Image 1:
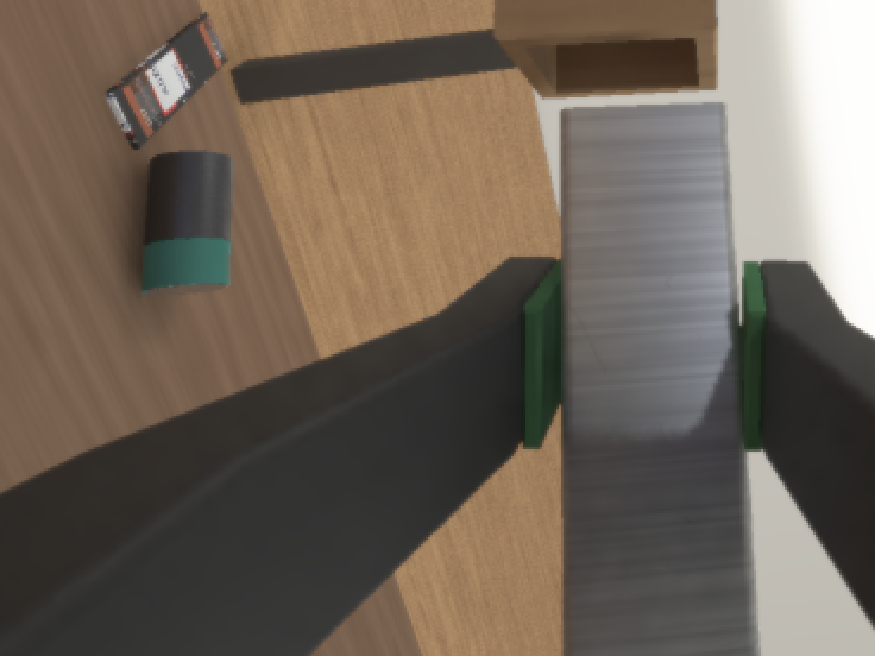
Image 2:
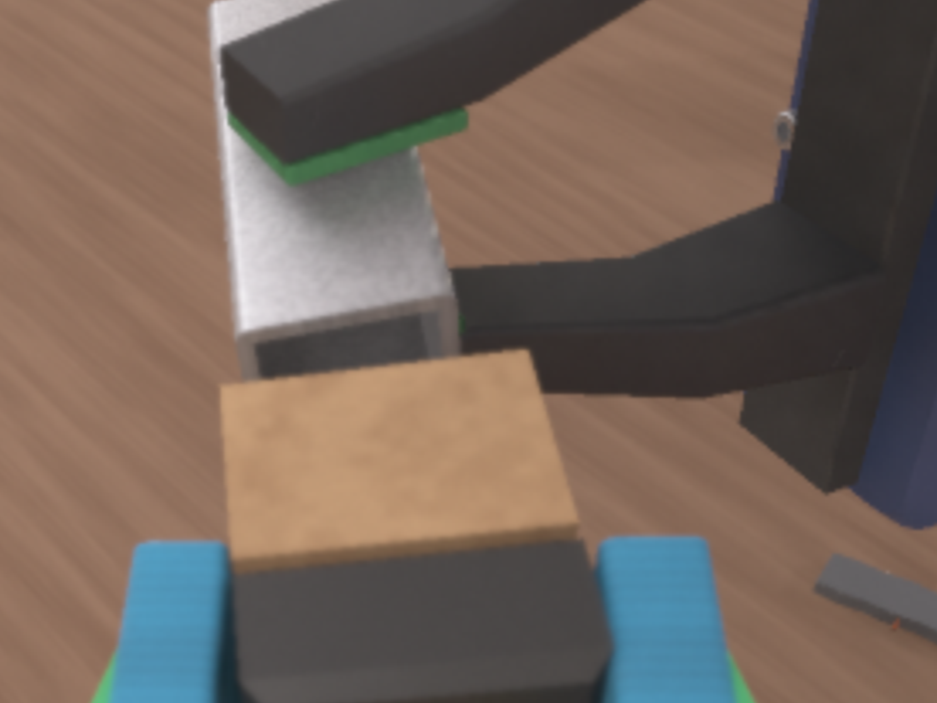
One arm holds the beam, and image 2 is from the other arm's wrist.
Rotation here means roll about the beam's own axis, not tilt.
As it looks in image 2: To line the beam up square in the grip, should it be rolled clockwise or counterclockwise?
Clockwise
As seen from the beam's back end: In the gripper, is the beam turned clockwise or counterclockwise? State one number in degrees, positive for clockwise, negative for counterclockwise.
+4
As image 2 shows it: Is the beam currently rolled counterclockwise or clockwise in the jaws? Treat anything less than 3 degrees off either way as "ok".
Counterclockwise
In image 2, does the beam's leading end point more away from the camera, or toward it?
Toward
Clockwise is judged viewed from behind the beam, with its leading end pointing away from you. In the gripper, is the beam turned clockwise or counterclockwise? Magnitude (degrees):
4 degrees clockwise
